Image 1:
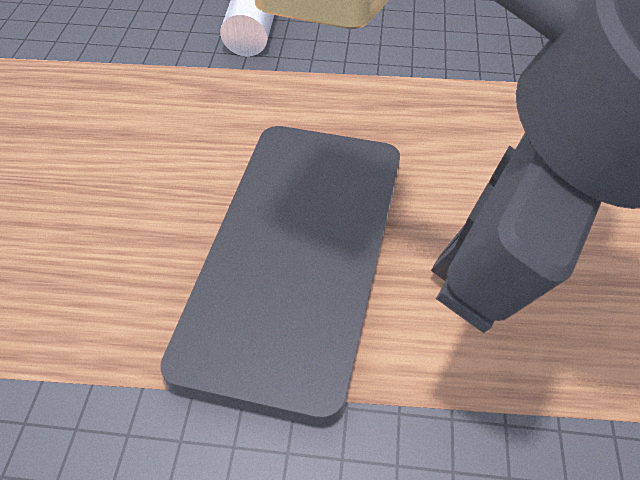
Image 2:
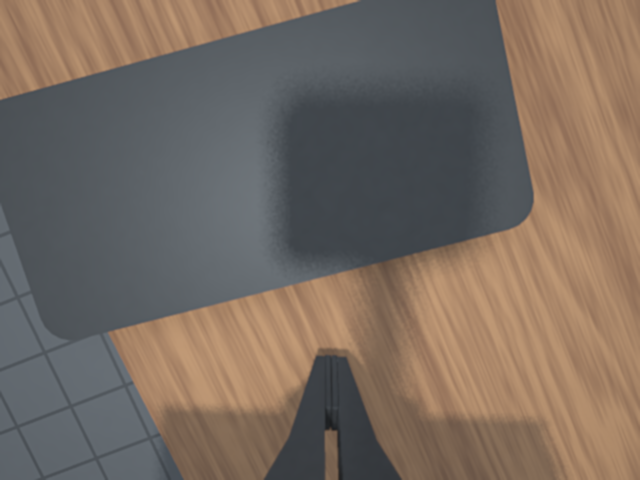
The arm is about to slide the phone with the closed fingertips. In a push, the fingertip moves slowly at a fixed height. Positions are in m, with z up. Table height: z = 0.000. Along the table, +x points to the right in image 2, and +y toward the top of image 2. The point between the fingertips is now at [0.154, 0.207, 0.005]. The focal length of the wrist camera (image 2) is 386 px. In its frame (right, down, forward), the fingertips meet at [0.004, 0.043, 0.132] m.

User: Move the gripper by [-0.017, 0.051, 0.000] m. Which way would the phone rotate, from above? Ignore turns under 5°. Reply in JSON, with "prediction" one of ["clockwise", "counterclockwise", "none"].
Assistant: {"prediction": "none"}

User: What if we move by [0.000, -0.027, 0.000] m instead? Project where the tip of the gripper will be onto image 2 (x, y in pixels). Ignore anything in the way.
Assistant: [330, 439]
